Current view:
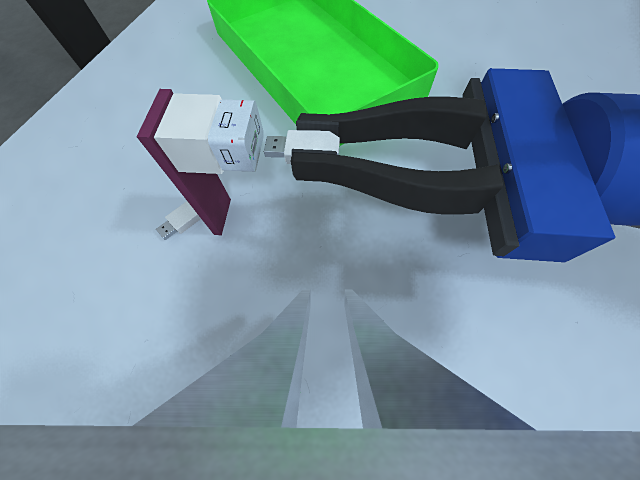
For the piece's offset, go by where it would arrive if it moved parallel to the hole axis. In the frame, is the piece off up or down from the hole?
down
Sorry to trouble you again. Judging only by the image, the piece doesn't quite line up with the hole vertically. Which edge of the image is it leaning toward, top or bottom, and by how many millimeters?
Bottom, 1 mm
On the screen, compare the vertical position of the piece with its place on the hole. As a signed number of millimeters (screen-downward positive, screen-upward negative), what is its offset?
+1 mm
